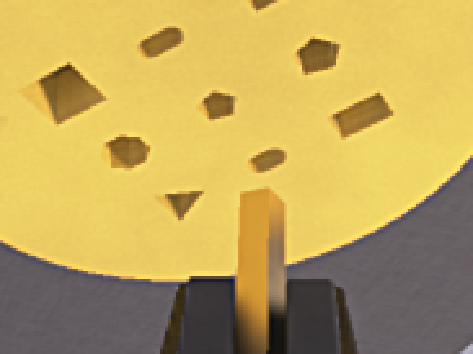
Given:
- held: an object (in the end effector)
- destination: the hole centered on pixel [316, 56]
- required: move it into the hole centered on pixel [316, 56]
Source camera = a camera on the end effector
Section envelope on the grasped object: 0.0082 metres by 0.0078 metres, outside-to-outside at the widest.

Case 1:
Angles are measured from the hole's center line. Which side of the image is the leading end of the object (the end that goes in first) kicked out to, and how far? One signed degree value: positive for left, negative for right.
-8°
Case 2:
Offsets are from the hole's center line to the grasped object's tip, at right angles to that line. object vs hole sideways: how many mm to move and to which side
16.1 mm, right
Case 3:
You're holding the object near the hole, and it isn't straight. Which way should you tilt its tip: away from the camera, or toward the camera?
toward
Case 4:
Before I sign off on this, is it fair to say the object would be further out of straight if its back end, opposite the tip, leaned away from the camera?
No
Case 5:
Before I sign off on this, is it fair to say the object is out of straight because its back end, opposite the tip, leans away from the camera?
No
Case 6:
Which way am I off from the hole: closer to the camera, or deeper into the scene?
Deeper into the scene.
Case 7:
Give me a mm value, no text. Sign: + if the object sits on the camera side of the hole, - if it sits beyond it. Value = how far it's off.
-2.4
